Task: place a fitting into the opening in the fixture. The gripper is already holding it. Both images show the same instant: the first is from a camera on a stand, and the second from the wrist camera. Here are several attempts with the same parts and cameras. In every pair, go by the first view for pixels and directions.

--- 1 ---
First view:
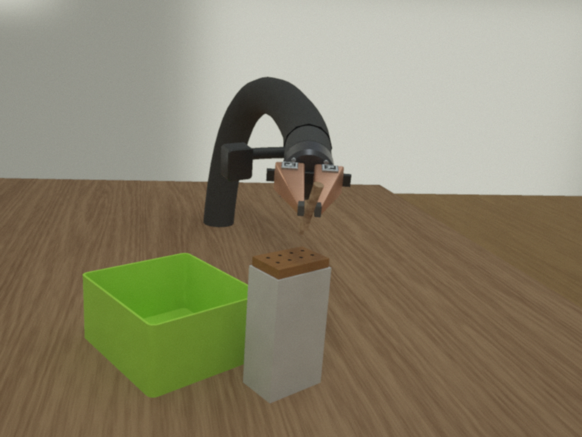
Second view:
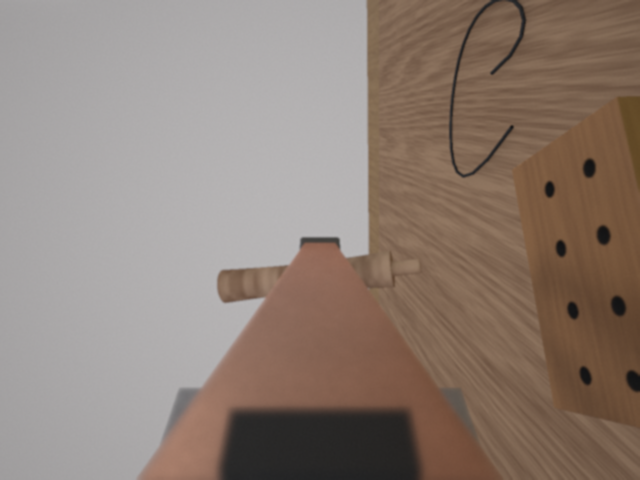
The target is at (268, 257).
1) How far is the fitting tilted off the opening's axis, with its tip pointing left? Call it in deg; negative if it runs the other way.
13
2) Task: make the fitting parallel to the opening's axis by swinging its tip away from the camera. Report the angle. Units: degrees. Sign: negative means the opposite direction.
-17
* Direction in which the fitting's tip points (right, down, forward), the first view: [-0.28, 0.80, 0.53]

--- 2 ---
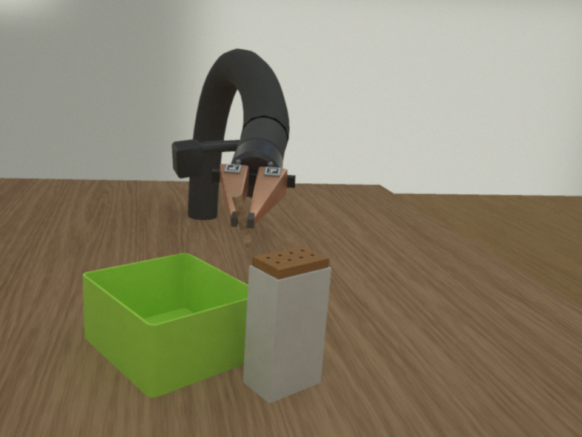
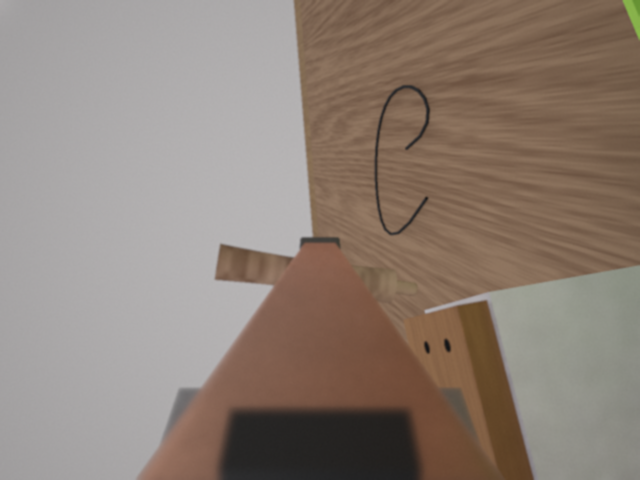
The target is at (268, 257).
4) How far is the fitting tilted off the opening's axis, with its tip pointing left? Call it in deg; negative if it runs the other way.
-14
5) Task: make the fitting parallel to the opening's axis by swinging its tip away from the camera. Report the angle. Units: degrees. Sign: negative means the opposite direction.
-9
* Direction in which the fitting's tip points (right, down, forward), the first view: [0.16, 0.89, 0.42]

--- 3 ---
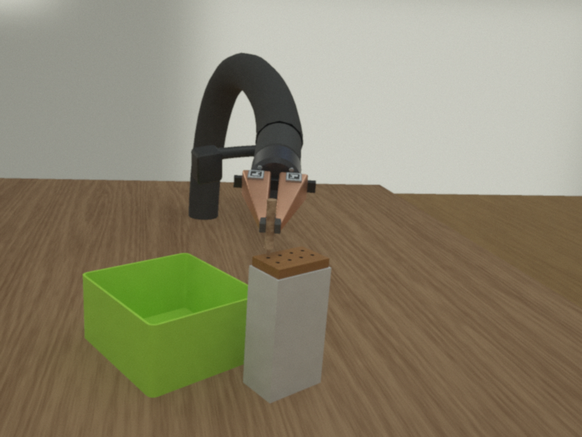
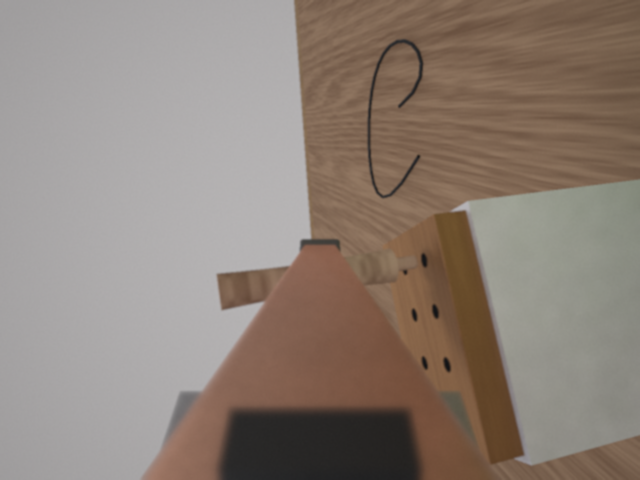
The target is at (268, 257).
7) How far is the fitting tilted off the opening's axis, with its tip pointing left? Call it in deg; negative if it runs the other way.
0
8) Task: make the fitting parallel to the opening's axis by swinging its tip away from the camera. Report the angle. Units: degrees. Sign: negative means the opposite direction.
0
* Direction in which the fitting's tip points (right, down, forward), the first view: [-0.07, 0.96, 0.27]

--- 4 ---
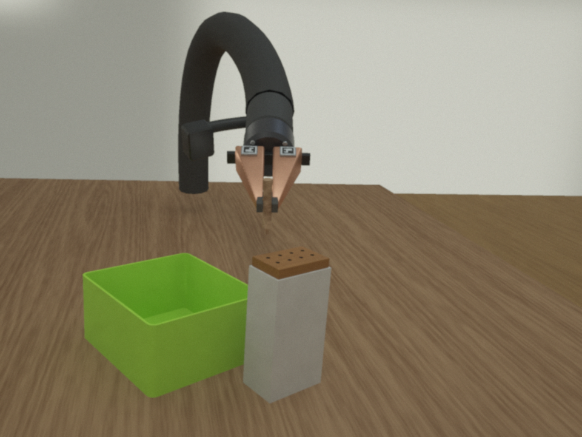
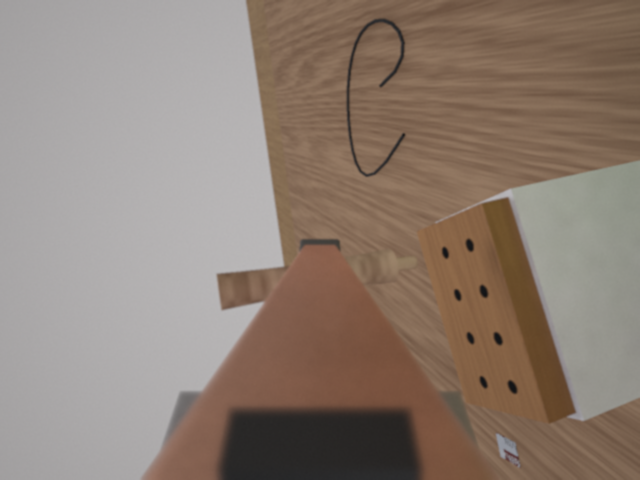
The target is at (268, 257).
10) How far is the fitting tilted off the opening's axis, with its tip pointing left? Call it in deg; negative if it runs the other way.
-2
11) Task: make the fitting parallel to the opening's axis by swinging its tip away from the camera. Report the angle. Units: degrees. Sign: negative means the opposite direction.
-6
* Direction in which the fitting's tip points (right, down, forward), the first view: [-0.03, 0.93, 0.37]

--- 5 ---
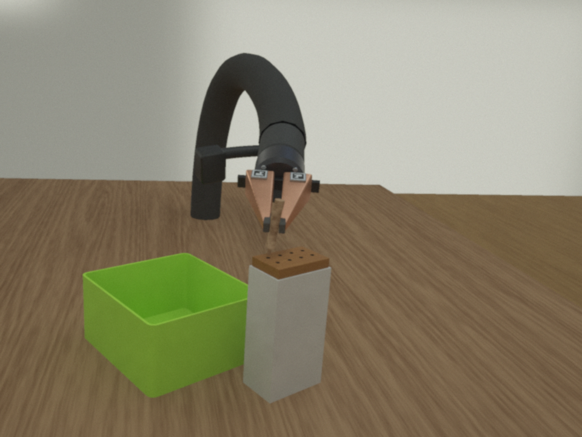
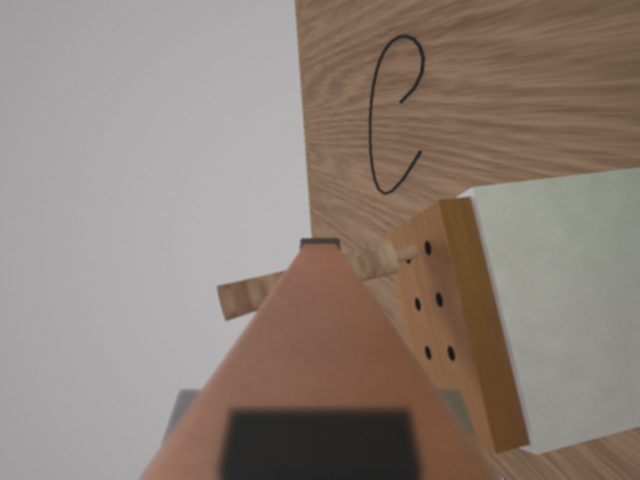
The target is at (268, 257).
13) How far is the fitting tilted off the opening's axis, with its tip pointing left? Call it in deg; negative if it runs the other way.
8
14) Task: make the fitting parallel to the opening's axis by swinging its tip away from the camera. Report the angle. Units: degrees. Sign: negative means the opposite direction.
0
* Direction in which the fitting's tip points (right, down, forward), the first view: [-0.21, 0.94, 0.27]

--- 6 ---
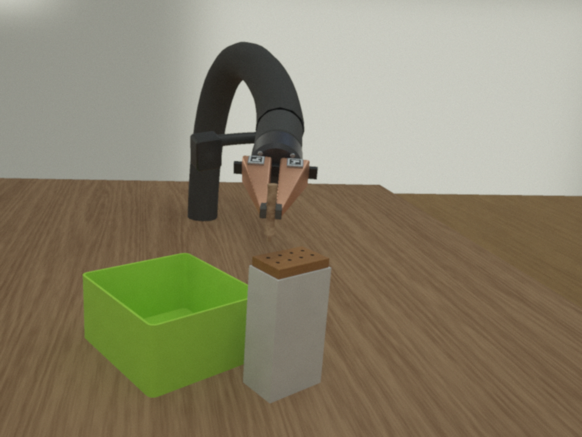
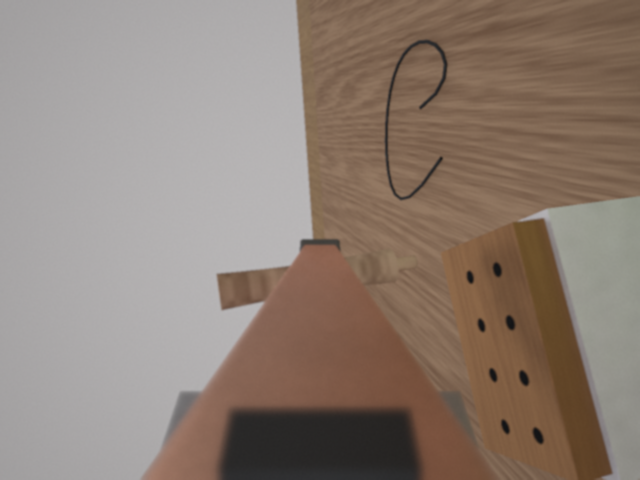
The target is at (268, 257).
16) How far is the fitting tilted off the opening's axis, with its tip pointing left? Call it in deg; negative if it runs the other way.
0
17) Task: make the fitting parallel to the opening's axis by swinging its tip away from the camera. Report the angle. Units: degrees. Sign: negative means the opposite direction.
0
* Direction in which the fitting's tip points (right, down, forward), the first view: [-0.07, 0.96, 0.27]
